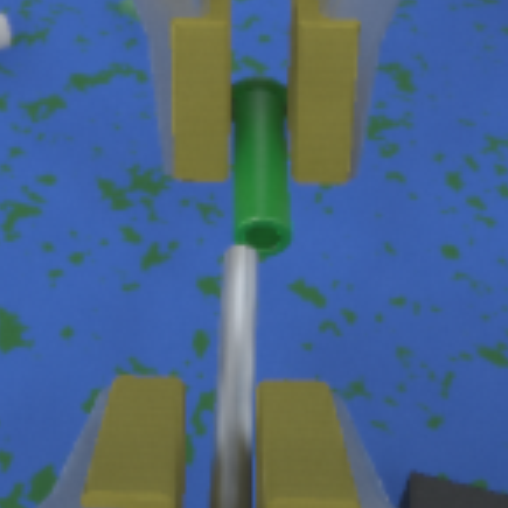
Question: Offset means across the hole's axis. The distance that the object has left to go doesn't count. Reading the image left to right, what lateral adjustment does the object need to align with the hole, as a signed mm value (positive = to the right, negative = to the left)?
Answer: +3.3 mm

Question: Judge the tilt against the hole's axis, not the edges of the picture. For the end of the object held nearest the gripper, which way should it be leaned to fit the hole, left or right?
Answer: right

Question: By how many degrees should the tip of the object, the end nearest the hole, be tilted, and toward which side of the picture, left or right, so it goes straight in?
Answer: 2.6° to the left

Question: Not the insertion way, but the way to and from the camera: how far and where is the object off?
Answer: 2.8 mm too close to the camera

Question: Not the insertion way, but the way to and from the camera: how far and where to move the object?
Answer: 2.8 mm farther from the camera
